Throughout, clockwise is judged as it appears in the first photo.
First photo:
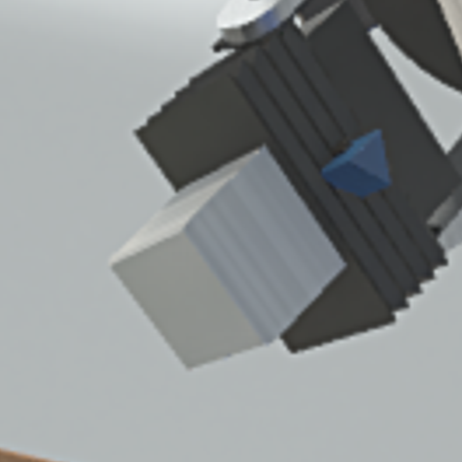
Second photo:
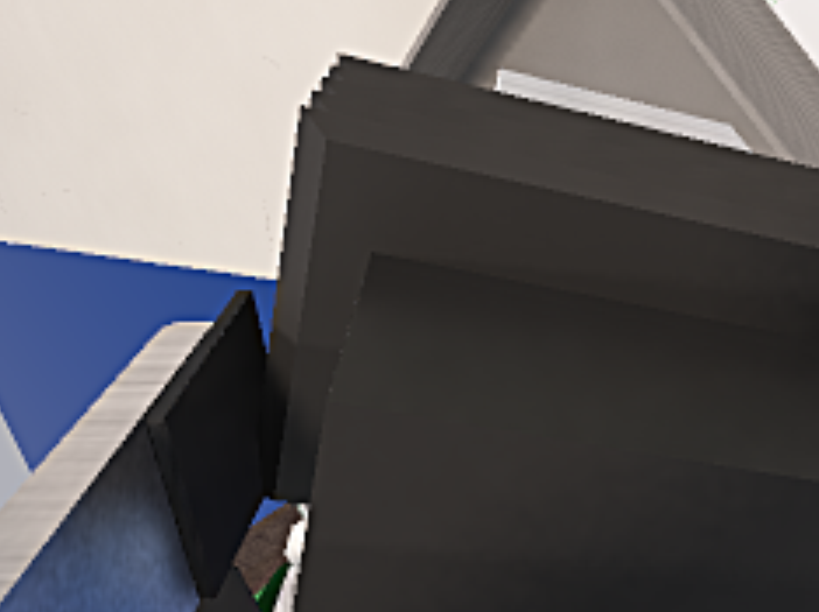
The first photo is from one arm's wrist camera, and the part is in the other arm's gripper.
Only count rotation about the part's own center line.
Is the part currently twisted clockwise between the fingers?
no

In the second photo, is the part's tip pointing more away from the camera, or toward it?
away

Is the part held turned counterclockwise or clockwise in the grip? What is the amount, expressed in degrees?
16 deg counterclockwise
